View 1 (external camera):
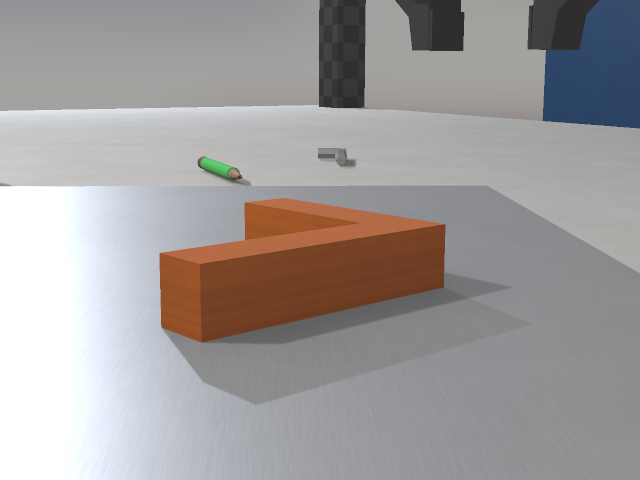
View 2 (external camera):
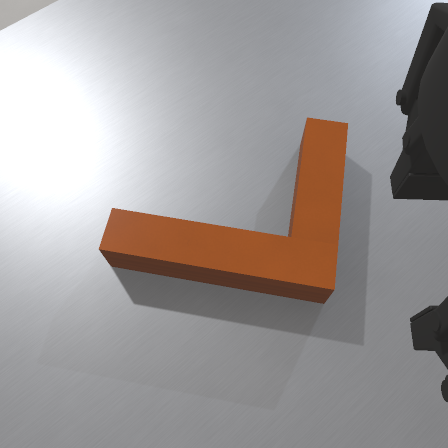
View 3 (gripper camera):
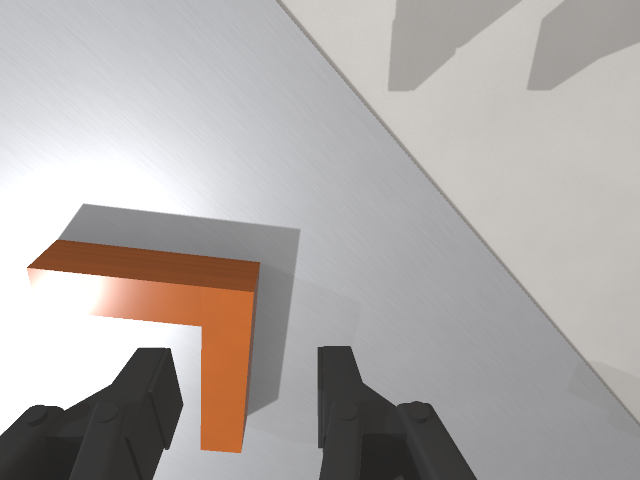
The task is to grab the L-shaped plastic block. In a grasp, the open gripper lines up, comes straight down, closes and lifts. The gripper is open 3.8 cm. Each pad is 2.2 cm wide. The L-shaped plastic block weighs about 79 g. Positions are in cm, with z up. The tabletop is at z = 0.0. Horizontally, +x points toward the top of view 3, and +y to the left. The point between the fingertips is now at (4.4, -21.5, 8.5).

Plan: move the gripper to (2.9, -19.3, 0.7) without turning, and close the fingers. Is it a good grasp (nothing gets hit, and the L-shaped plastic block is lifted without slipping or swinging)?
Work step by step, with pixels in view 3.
Open fingertips: (181, 267) and (267, 266)
Their height above the table: 0.7 cm
Way in: a finger hits the L-shaped plastic block at (169, 282).
Answer: No
